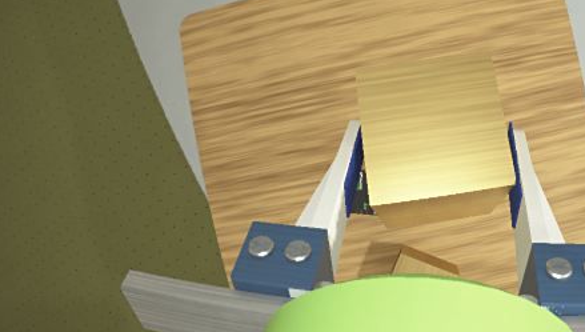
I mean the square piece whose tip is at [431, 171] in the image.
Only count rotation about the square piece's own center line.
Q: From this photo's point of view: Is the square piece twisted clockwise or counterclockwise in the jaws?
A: counterclockwise
